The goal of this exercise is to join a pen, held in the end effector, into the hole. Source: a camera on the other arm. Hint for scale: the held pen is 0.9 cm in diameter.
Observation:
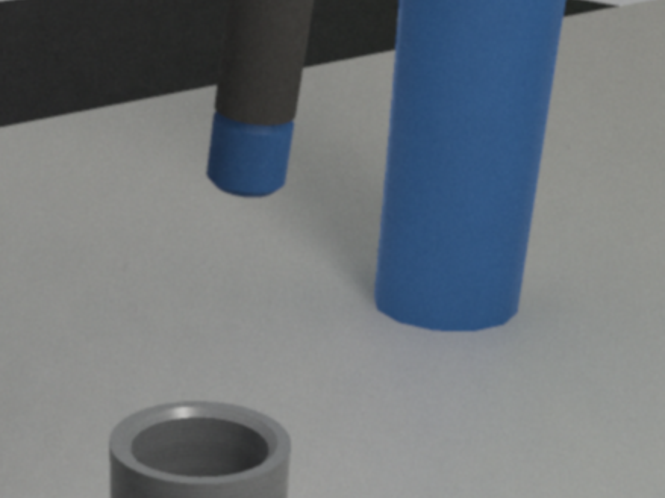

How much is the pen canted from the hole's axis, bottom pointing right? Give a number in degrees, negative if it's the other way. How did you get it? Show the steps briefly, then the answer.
Bottom at (244, 185)
10 mm back along its center line: (256, 97)
If it were straight, that would be at (248, 95)
The difference has a component of 8.5 px right
At about 9.14 px/mm, that's 8.5 / 9.14 = 0.9 mm
Its top leans asin(0.9 / 10) = 5° that way, so its bottom points left
So: -5
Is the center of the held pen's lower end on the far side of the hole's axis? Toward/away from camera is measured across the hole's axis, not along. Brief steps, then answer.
Bottom at (244, 185), hole at (199, 440)
Gap along the axis ≈ 29.3 mm
Pushed straight in, it lands at (235, 418)
Its miss has a component of 22.9 px away from the camera
Scale that way ≈ 3.63 px/mm
Offset = 22.9 / 3.63 = 6.3 mm
So: Yes
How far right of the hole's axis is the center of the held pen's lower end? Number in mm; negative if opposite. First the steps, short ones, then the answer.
Bottom at (244, 185), hole at (199, 440)
Gap along the axis ≈ 29.3 mm
Pushed straight in, it lands at (235, 418)
Its miss has a component of 34.6 px right
Scale that way ≈ 8.13 px/mm
Offset = 34.6 / 8.13 = 4.3 mm
So: 4.3
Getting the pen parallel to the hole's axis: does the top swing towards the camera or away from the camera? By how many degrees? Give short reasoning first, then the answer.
If it were straight, the pen would be seen about 73° from end-on
It's seen about 69° from end-on
Its top leans 73 - 69 = 4° towards the camera, so its bottom points away from the camera
So: 4° away
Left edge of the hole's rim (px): (130, 438)
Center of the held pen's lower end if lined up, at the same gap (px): (206, 202)
